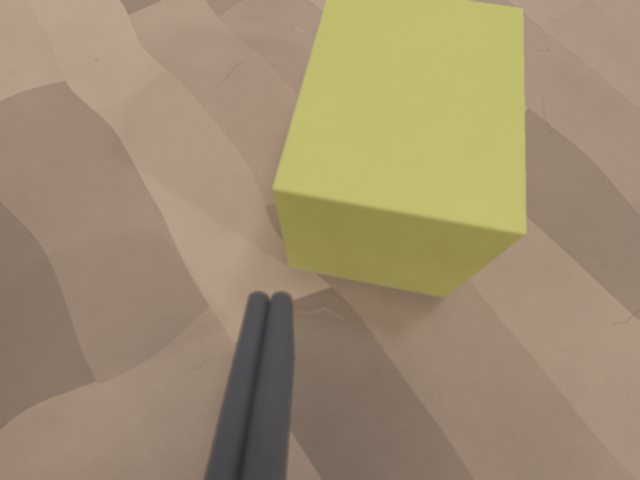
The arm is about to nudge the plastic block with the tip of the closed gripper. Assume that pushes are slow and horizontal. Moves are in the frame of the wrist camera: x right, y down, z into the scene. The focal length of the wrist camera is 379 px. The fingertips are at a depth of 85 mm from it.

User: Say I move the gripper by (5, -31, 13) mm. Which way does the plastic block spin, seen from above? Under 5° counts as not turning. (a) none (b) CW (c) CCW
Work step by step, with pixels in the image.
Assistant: The push goes from (272, 330) to (300, 199).
In the image, it goes mostly up.
The center of mass is at (393, 152).
The push's line passes left of the center of mass.
Pushing up, left of the center of mass, turns it clockwise.
Answer: b
